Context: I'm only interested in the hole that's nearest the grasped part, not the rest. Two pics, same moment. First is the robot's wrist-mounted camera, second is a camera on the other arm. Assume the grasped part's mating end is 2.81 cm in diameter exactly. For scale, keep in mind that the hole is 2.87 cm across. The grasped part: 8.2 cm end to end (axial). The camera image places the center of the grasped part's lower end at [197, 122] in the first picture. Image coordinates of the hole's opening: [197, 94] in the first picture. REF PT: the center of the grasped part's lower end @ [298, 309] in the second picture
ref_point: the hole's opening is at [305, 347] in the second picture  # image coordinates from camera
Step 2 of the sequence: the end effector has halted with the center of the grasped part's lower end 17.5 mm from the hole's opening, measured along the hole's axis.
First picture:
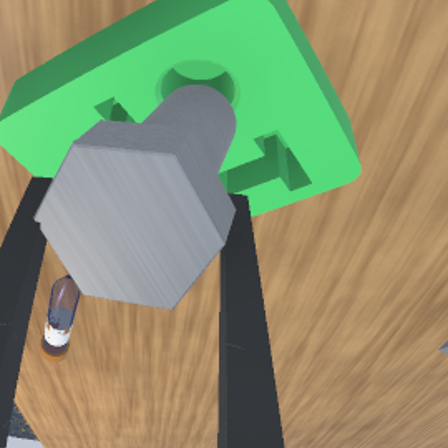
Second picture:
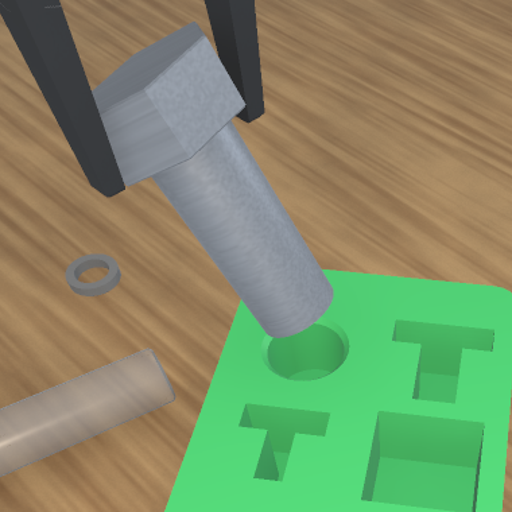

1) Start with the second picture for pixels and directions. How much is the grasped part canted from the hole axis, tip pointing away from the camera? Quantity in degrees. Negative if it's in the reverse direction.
-12
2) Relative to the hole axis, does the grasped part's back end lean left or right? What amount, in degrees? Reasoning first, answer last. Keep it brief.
Tip at [298, 309]
50 mm back along its center line: [211, 179]
If it were straight, that would be at [277, 177]
The difference has a component of 67.1 px left
At about 3.44 px/mm, that's 67.1 / 3.44 = 19.5 mm
Its back end leans asin(19.5 / 50) = 23° that way, so its tip points right
So: 23° left
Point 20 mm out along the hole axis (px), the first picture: [195, 129]
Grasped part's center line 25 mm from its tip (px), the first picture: [181, 146]
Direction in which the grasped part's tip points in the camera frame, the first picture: [0.17, -0.37, 0.91]
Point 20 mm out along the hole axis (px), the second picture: [298, 305]
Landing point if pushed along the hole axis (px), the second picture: [304, 345]
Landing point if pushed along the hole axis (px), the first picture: [199, 92]
